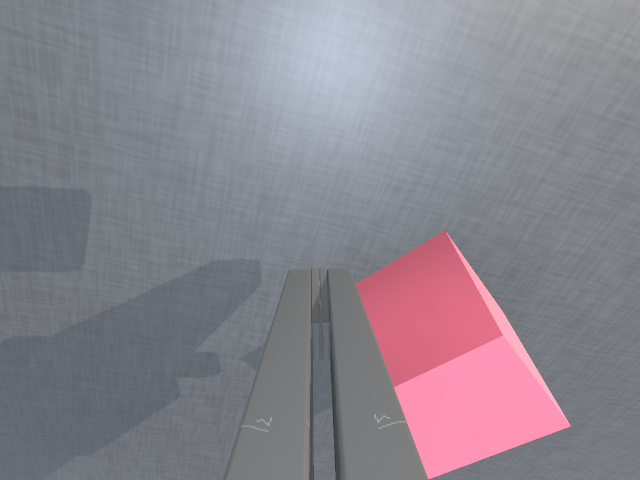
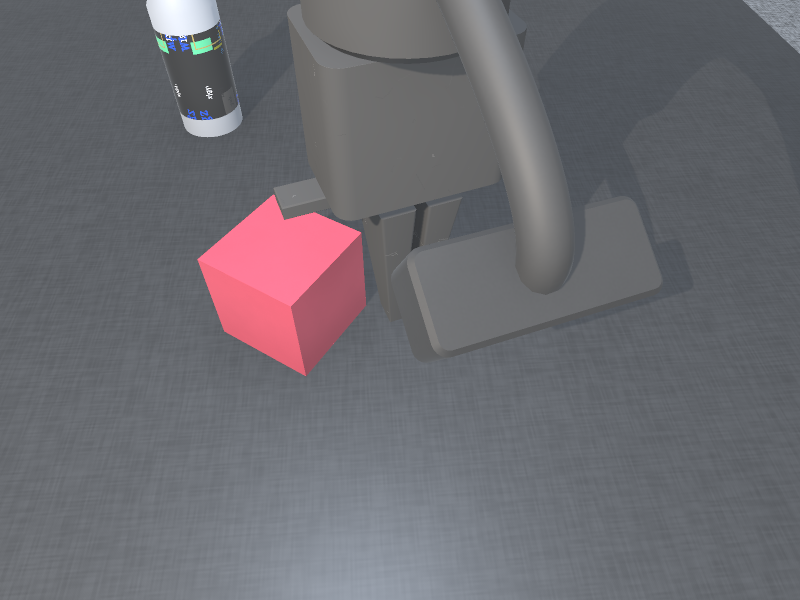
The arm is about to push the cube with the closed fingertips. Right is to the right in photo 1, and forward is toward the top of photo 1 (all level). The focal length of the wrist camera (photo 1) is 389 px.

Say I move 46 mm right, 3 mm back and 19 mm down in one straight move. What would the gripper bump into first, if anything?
The cube

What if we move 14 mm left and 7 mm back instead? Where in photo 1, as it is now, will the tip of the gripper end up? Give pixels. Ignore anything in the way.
(276, 301)

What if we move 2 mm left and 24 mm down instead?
(312, 242)

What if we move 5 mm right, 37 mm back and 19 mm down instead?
(331, 324)

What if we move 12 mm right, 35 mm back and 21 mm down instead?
(349, 317)

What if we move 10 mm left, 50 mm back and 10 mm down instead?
(293, 365)

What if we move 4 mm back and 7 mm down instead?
(319, 279)
